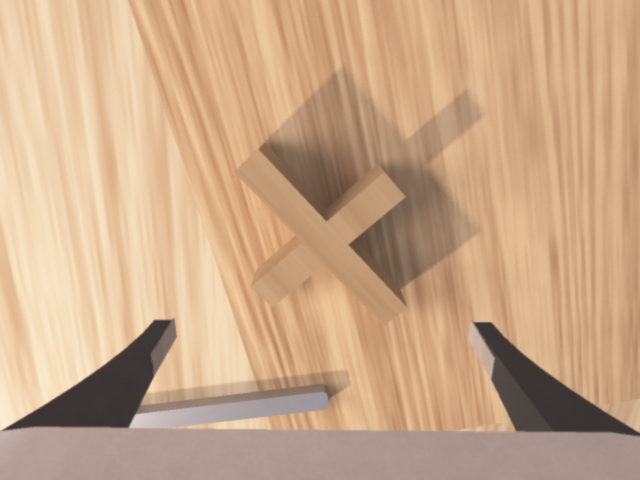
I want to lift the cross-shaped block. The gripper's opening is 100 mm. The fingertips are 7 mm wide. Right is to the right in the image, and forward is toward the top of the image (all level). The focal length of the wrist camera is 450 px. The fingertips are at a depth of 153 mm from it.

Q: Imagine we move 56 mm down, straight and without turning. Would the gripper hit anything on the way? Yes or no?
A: No

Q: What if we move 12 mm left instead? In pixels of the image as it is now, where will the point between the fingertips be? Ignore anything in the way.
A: (288, 328)

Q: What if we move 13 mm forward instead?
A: (322, 293)

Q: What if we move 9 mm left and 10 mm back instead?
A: (297, 354)
